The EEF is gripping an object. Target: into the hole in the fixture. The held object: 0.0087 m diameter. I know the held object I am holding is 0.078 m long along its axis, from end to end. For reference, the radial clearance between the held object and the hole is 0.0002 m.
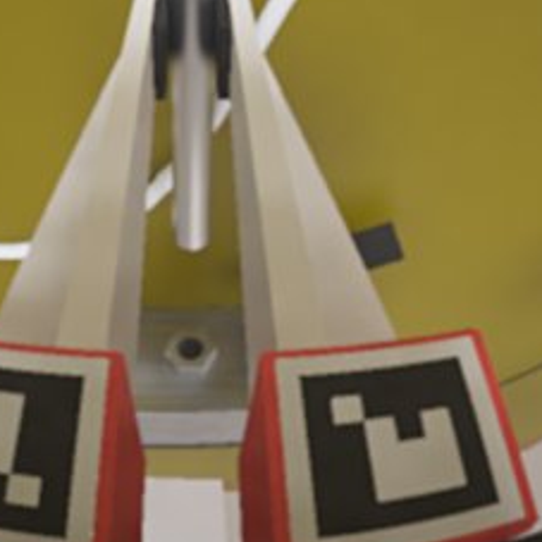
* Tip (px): (191, 235)
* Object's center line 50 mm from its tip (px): (191, 63)
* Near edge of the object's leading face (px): (191, 249)
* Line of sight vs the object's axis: 39 degrees
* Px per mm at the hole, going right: 3.1
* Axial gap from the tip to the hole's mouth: 66.6 mm
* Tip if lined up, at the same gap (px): (191, 229)
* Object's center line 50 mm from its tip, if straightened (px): (193, 68)
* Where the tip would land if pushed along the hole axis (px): (190, 353)

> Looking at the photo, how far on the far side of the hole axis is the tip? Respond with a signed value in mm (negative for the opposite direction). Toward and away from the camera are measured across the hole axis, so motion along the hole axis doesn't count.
-2.0
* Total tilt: 2 degrees
